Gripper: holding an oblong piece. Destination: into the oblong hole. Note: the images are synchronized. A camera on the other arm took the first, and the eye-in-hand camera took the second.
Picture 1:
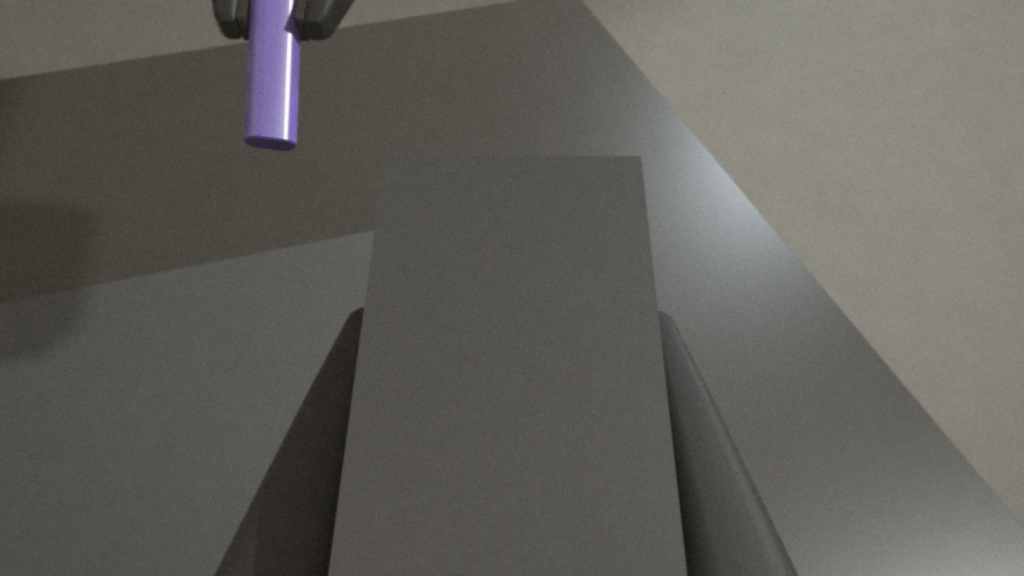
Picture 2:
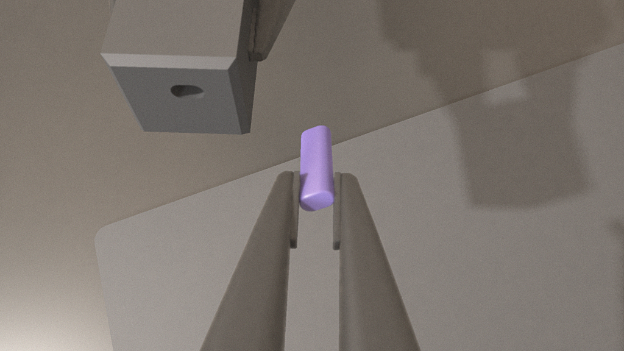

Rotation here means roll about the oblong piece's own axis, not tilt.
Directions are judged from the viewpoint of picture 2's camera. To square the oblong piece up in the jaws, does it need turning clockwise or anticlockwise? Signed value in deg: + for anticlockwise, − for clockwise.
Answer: -24
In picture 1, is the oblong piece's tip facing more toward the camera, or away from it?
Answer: toward
